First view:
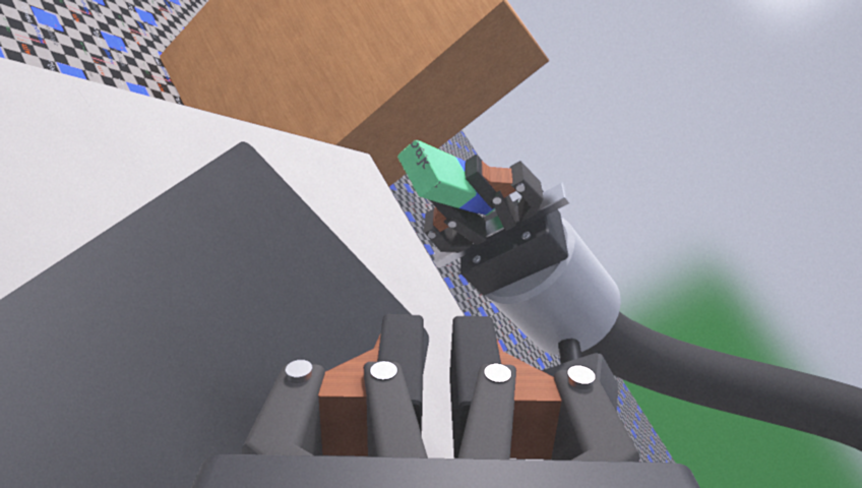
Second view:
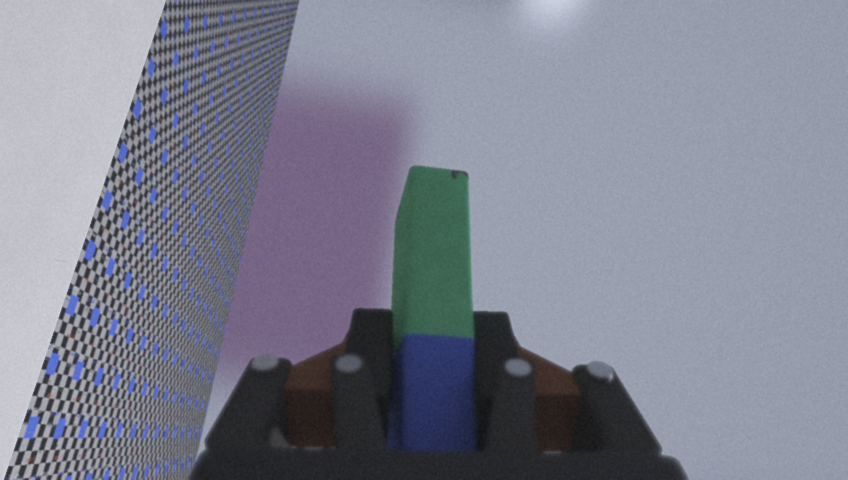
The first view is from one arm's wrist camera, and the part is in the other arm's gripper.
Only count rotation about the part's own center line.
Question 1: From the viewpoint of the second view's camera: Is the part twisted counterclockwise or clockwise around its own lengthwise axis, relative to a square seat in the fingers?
Clockwise

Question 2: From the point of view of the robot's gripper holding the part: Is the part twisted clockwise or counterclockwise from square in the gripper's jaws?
Clockwise

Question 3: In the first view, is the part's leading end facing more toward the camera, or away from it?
Toward
